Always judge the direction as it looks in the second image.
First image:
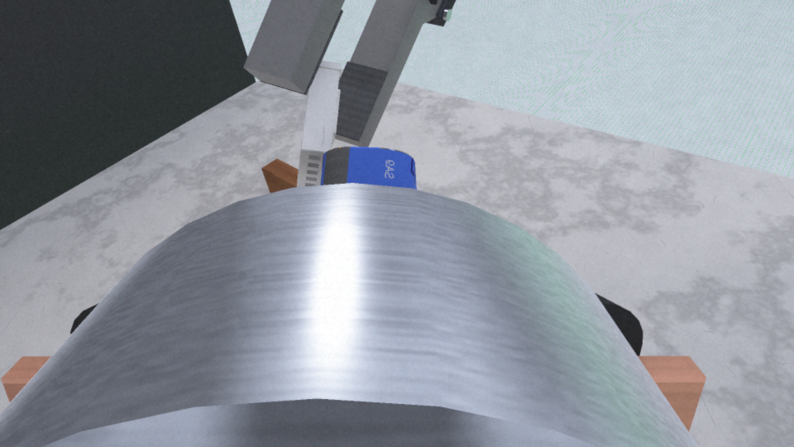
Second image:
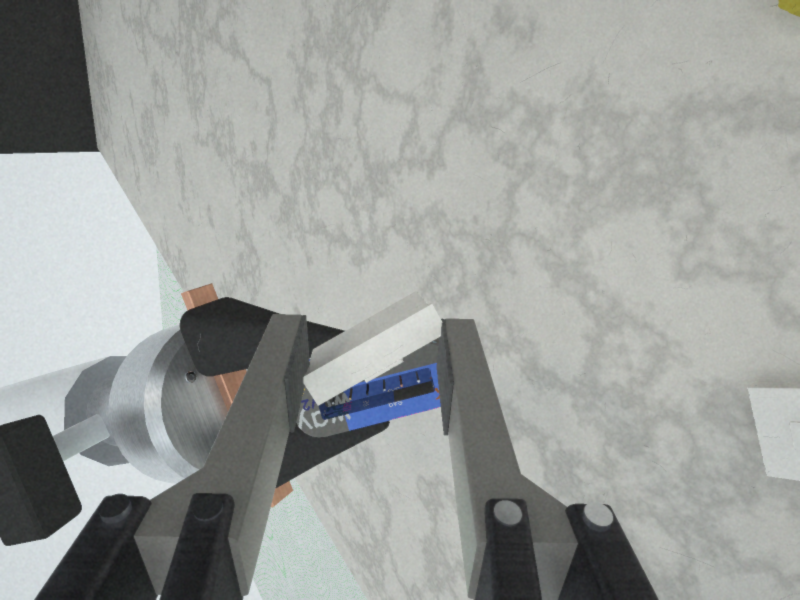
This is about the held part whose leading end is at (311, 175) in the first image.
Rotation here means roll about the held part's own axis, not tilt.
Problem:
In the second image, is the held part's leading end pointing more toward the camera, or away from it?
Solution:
away

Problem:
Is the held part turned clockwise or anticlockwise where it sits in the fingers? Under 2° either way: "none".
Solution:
anticlockwise

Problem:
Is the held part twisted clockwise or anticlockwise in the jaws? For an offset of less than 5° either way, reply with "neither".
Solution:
anticlockwise
